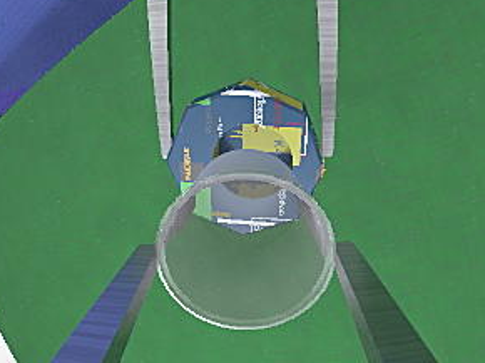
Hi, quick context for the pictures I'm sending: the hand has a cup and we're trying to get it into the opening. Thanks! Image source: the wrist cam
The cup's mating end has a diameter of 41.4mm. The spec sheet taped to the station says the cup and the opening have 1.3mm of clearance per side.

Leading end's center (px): (246, 201)
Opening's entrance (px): (252, 162)
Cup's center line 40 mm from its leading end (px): (245, 250)
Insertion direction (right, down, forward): [0.12, -0.28, 0.95]
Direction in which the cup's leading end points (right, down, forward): [0.01, -0.18, 0.98]
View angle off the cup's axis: 21 degrees
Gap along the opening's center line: 63.0 mm
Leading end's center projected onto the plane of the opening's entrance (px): (261, 147)
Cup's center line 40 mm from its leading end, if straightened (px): (230, 261)
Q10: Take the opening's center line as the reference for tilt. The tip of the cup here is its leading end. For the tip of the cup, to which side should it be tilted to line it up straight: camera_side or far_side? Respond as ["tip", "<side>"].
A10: ["tip", "camera_side"]
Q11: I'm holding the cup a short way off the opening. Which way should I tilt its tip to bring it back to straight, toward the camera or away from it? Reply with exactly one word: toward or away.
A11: toward
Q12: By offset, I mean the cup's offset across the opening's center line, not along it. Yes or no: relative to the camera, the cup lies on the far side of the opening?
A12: No
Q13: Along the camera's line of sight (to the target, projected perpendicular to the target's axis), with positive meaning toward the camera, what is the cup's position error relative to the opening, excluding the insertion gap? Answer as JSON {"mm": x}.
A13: {"mm": 9.6}
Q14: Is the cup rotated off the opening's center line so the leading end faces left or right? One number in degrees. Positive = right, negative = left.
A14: -5
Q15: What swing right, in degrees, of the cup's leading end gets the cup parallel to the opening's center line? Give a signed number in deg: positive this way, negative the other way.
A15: 5
